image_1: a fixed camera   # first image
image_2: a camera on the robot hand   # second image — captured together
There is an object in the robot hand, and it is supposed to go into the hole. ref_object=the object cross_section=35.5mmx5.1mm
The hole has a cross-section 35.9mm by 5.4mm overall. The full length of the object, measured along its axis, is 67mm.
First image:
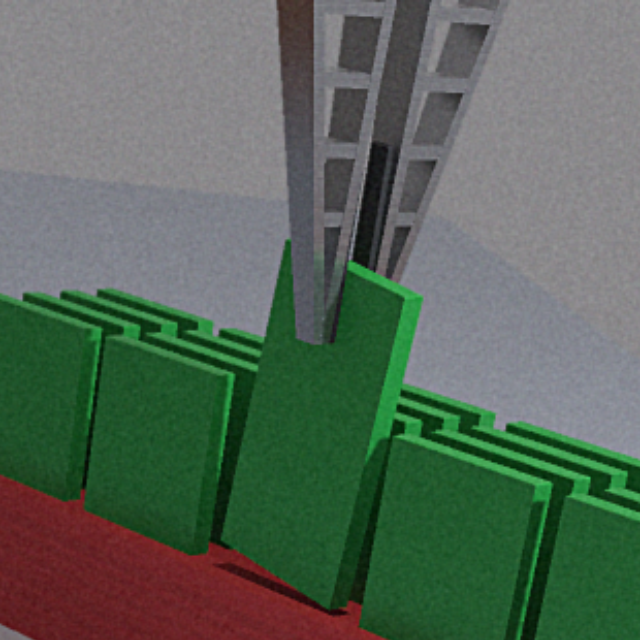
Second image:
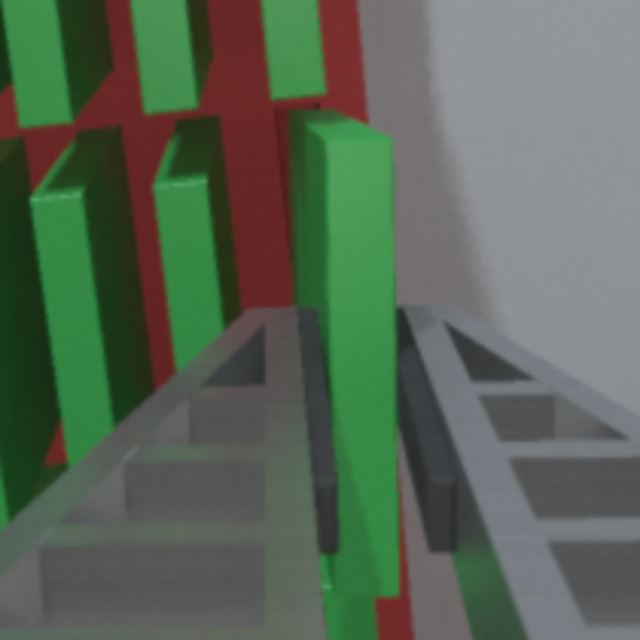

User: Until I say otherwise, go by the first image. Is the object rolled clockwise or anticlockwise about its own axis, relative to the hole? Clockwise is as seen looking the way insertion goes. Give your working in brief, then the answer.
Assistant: Across its tip, its midline runs from (229, 539) to (337, 609)
Matched to the hole, that would run from (224, 540) to (342, 608)
So it's rolled about 5° clockwise
So: clockwise
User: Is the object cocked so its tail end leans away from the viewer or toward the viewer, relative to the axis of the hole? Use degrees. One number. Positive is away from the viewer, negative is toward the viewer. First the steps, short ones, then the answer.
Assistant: If it were straight, the object would be seen about 74° from end-on
It's seen about 68° from end-on
Its tail end leans 74 - 68 = 6° toward the viewer, so its tip points away from the viewer
So: -6
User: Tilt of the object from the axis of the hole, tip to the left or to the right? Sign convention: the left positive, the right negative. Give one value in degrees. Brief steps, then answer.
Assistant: Tip at (282, 573)
50 mm back along its center line: (334, 346)
If it were straight, that would be at (321, 338)
The difference has a component of 14.6 px to the right
At about 4.99 px/mm, that's 14.6 / 4.99 = 2.9 mm
Its tail end leans asin(2.9 / 50) = 3° that way, so its tip points to the left
So: +3
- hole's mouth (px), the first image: (280, 588)
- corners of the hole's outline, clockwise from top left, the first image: (211, 564), (229, 562), (351, 613), (333, 616)
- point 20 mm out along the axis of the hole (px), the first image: (295, 497)
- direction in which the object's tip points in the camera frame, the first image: [-0.15, 0.86, 0.48]
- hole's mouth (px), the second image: (311, 251)
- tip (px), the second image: (312, 258)
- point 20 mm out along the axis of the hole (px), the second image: (317, 295)
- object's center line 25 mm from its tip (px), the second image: (326, 290)
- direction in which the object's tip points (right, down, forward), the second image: [0.05, -0.14, 0.99]
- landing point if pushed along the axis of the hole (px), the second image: (311, 252)
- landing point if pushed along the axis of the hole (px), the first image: (279, 588)
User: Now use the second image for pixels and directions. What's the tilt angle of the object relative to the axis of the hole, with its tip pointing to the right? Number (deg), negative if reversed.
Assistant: -1
